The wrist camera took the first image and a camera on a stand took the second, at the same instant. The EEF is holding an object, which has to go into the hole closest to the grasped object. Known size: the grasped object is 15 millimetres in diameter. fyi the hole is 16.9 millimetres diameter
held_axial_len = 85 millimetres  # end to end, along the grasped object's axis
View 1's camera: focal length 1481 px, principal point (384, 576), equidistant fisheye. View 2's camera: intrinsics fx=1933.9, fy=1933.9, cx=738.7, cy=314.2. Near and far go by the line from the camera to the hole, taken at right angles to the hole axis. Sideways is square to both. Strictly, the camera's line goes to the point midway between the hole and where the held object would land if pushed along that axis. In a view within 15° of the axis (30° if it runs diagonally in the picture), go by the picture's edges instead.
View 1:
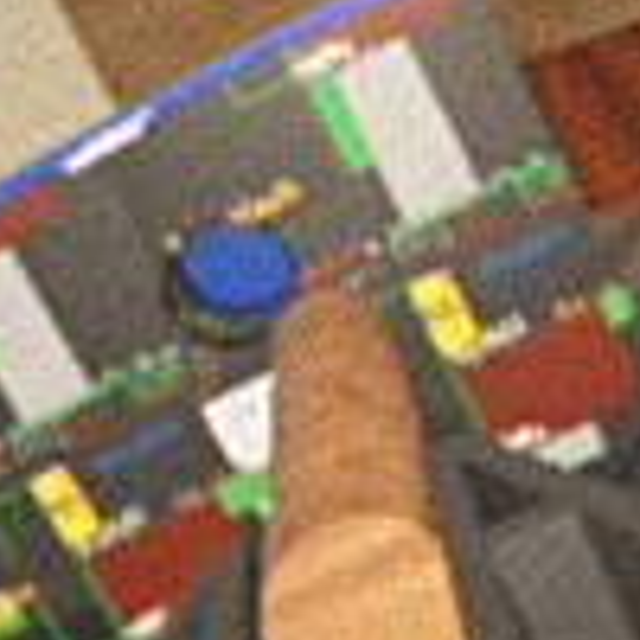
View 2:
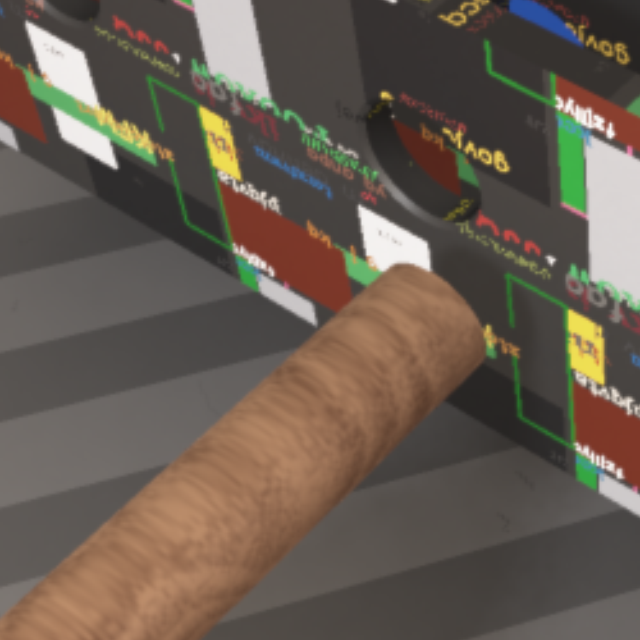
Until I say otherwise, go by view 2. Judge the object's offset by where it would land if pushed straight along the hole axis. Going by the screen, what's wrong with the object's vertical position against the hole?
It's low
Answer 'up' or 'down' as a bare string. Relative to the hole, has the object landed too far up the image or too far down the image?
down
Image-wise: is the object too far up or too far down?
Too far down
